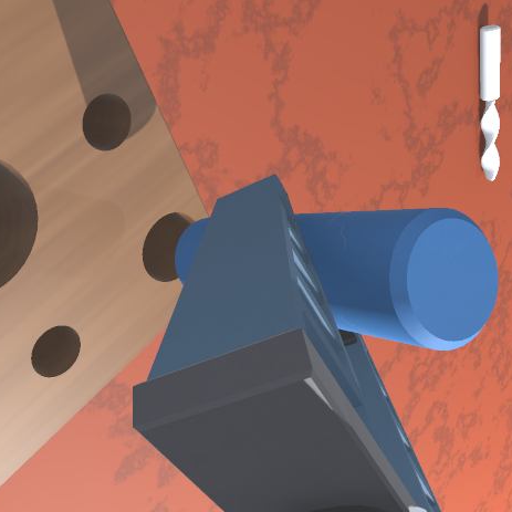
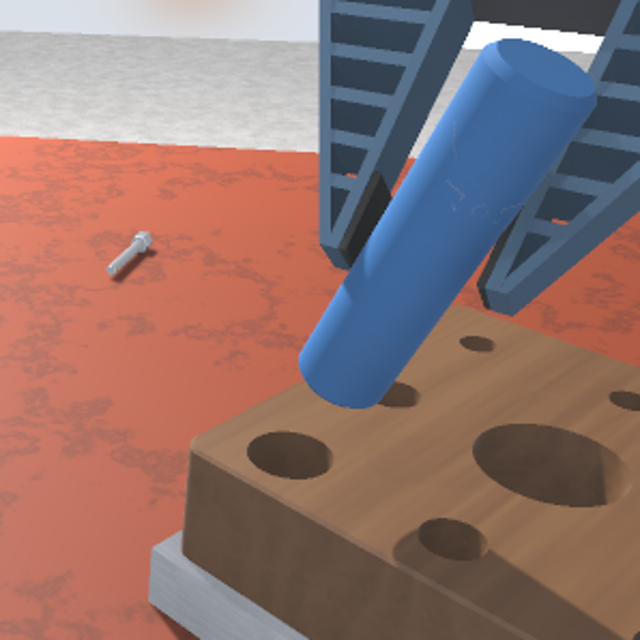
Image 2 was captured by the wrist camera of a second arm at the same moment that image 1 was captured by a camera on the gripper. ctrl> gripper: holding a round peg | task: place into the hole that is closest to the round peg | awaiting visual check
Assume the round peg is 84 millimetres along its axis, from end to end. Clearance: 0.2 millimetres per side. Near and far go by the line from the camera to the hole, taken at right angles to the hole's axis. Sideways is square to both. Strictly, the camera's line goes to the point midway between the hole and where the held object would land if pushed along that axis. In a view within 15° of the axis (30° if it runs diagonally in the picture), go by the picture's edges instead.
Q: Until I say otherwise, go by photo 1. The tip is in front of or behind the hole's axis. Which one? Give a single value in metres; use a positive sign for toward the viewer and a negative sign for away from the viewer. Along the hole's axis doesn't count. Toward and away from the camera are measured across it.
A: 0.009
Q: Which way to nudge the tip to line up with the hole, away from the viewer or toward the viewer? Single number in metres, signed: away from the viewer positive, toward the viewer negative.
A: 0.009
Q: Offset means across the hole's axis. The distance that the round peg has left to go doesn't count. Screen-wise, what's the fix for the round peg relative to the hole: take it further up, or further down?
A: Take it further down on the screen.
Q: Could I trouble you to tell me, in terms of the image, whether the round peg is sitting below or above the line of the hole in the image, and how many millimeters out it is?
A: Above, 2 mm
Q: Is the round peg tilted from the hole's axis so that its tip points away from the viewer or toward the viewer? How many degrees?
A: away, 19°
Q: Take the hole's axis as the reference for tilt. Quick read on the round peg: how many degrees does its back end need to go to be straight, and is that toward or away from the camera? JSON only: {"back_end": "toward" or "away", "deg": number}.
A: {"back_end": "away", "deg": 19}
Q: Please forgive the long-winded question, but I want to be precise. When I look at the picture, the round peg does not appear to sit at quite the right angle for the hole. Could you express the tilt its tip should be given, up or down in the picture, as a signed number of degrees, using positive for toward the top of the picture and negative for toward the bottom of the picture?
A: +9°
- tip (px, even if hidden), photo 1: (209, 258)
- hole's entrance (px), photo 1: (172, 247)
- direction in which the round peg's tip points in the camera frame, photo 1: [-0.36, 0.06, 0.93]
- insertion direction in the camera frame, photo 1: [-0.55, -0.22, 0.80]
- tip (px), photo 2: (338, 379)
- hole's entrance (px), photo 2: (290, 454)
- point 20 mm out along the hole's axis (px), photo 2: (300, 392)
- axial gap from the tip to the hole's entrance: 0.026 m
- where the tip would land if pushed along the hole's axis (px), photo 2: (321, 463)
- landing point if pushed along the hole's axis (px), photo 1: (155, 233)
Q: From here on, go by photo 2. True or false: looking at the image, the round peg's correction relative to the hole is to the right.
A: False
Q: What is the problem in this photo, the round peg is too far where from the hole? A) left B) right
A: B
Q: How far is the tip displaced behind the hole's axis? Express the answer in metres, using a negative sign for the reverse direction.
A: -0.002
